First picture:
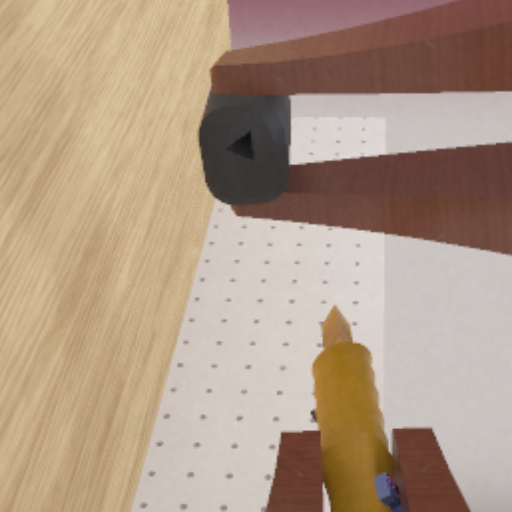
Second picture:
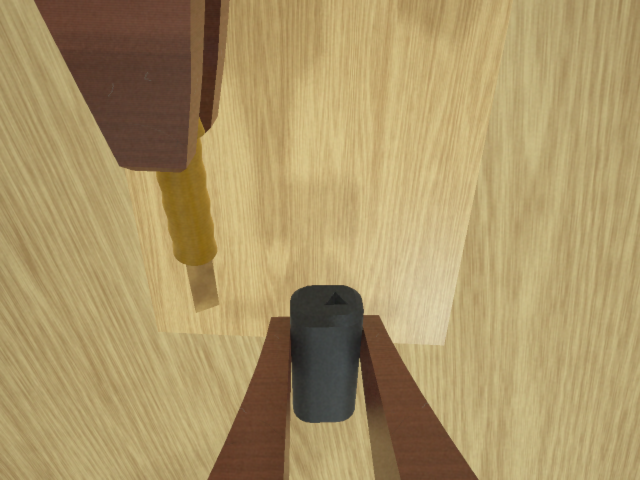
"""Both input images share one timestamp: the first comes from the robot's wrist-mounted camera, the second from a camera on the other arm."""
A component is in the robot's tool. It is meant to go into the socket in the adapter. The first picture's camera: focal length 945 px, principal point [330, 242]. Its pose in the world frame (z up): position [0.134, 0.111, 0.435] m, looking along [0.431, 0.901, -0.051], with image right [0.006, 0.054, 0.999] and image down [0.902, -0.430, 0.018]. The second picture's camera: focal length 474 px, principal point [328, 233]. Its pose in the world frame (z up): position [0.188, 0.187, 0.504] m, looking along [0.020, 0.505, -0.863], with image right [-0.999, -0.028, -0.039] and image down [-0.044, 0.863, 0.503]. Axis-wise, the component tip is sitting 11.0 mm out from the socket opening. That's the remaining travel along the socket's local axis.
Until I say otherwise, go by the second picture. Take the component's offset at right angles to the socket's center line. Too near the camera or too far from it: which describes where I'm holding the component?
Too near the camera.

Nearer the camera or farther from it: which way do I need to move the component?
Farther from it.

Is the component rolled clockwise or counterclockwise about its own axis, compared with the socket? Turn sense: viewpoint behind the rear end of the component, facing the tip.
Counterclockwise

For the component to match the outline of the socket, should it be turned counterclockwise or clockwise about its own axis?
Clockwise

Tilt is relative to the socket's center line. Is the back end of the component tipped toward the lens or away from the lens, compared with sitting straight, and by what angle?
Toward the lens, 2°
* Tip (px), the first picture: [335, 317]
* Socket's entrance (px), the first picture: [242, 147]
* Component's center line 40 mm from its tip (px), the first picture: [356, 468]
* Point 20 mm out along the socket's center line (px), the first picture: [236, 192]
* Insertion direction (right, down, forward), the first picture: [-0.03, -0.43, 0.90]
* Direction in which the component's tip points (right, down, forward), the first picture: [-0.06, -0.43, 0.90]
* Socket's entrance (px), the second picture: [336, 299]
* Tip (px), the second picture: [205, 304]
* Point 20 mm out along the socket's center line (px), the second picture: [339, 233]
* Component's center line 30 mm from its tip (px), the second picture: [182, 180]
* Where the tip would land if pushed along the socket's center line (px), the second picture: [211, 340]
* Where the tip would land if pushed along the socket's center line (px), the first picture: [333, 287]
